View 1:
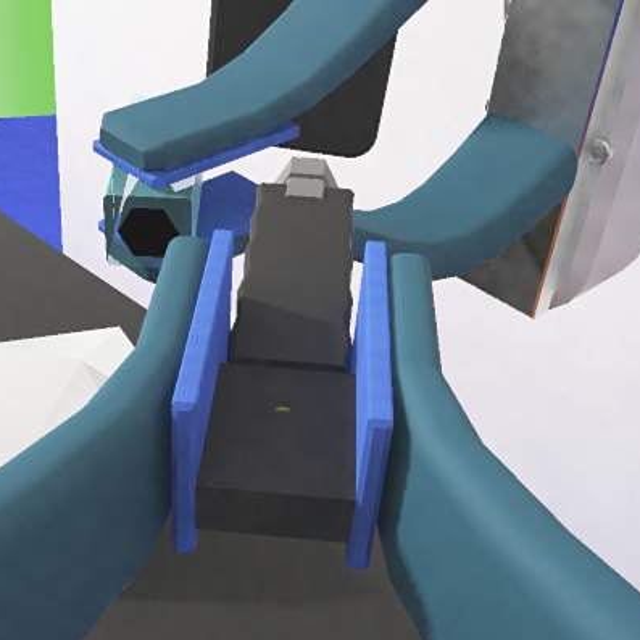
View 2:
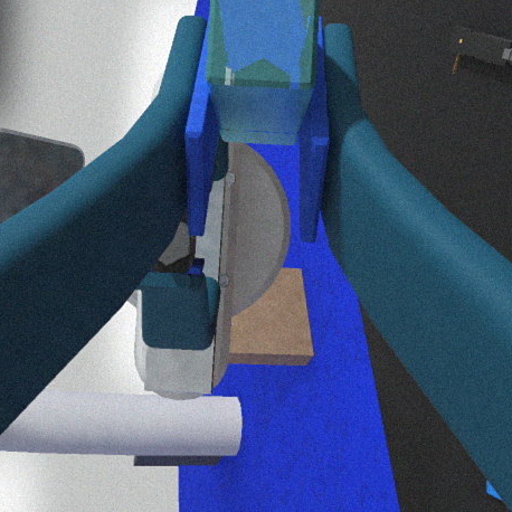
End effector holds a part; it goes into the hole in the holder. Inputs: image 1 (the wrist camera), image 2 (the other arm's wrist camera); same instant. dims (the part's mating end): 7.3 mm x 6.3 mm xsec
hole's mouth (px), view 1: (148, 232)
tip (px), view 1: (306, 183)
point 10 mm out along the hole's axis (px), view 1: (140, 275)
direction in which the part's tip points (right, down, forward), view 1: [0.10, -0.63, 0.77]
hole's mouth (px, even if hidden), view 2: (261, 102)
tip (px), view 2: (168, 240)
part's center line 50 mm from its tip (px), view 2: (184, 233)
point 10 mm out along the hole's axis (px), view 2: (260, 118)
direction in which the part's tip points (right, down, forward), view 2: [0.05, -0.04, -1.00]
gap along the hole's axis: 8.8 mm
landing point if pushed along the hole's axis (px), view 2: (159, 238)
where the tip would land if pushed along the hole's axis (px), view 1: (305, 148)
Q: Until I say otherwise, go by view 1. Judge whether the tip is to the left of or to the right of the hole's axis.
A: right
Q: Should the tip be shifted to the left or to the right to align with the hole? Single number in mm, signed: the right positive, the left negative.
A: -18.4
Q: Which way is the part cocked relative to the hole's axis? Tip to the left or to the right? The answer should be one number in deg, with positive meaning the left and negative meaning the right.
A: -4
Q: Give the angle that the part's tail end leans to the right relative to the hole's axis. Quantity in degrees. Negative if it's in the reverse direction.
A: -4
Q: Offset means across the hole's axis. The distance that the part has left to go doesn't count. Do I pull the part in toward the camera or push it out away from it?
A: Push it out away from the camera, 13.4 mm.
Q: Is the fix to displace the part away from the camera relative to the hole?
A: Yes
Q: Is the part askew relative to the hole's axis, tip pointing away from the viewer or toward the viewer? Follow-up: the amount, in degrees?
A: away, 3 deg
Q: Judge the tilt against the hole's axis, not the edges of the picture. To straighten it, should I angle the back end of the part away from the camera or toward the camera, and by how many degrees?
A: Away from the camera, 3 degrees
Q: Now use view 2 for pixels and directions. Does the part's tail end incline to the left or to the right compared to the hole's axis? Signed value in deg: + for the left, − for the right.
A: 3
